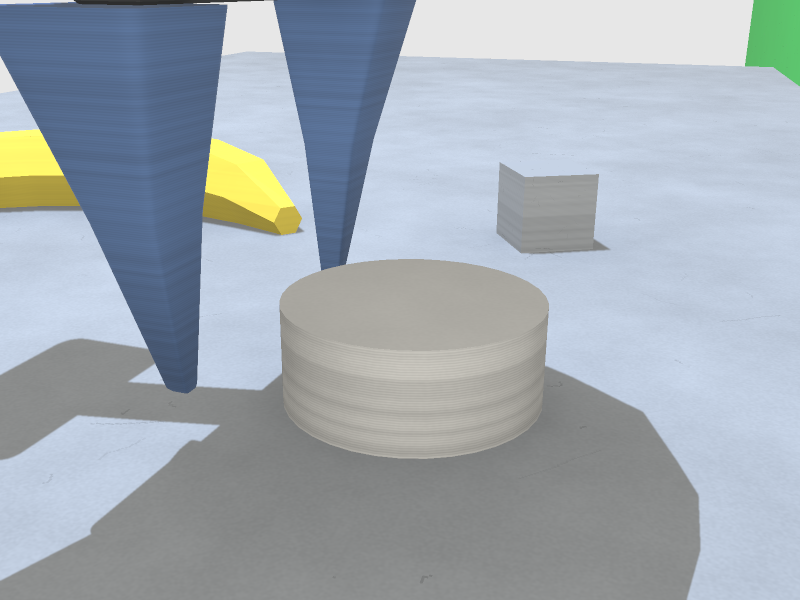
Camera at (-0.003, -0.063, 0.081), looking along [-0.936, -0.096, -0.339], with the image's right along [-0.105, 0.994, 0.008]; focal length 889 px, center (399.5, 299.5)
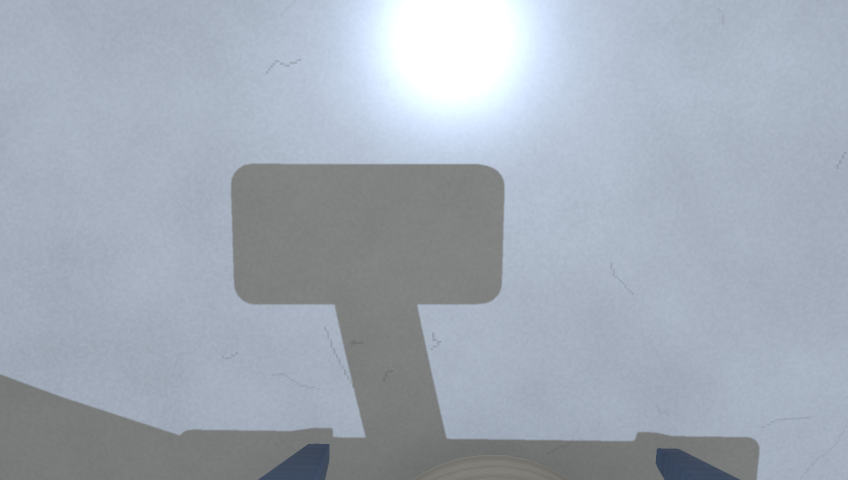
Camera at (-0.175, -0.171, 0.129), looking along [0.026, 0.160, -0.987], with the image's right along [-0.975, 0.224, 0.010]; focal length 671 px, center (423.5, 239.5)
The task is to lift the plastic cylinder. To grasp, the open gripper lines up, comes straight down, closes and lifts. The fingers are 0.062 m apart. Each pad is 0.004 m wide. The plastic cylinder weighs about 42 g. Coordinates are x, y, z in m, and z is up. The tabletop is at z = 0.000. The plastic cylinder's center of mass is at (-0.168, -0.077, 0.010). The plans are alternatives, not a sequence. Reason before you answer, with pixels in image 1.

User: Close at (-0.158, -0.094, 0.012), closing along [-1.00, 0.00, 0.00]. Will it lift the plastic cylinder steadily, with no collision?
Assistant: Open fingertips: (286, 434) and (347, 303)
Their height above the table: 0.012 m
Way in: a finger hits the plastic cylinder at (354, 265).
Answer: No

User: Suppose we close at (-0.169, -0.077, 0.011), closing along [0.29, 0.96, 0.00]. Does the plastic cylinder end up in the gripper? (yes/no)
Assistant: Open fingertips: (279, 322) and (562, 370)
Their height above the table: 0.011 m
Way in: clear.
The fingers overlap it by 0.010 m from their tips.
Width at the pads: 0.052 m
Once gripped, the pads press on it head-on.
Weight: about 42 g
Center of mass: (413, 347), 0.001 m horizontally from the middle of where it's gripped
The pads can hold that.
Answer: yes

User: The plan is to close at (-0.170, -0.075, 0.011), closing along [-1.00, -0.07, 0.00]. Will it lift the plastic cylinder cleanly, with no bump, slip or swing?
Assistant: Open fingertips: (420, 408) and (423, 290)
Their height above the table: 0.011 m
Way in: clear.
The fingers overlap it by 0.010 m from their tips.
Width at the pads: 0.052 m
Once gripped, the pads press on it head-on.
Weight: about 42 g
Center of mass: (413, 347), 0.002 m horizontally from the middle of where it's gripped
The pads can hold that.
Answer: Yes

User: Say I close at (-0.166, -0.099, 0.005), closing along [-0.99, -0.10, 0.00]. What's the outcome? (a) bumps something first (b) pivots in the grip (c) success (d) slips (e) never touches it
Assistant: Open fingertips: (284, 446) and (316, 317)
Their height above the table: 0.005 m
Way in: clear.
The fingers overlap it by 0.016 m from their tips.
They meet a corner or a slope.
That's too steep for friction to hold.
Answer: d

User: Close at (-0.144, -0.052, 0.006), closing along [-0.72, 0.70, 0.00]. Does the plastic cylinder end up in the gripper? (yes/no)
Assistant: Open fingertips: (407, 488) and (647, 381)
Their height above the table: 0.006 m
Way in: clear.
Between the pads: nothing. They close 0.006 m to the side of it.
Answer: no

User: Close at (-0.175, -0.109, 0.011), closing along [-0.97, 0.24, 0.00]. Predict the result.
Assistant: Open fingertips: (188, 385) and (329, 283)
Their height above the table: 0.011 m
Way in: clear.
Between the pads: nothing. They close 0.004 m to the side of it.
Answer: The fingers miss it, and close on air.
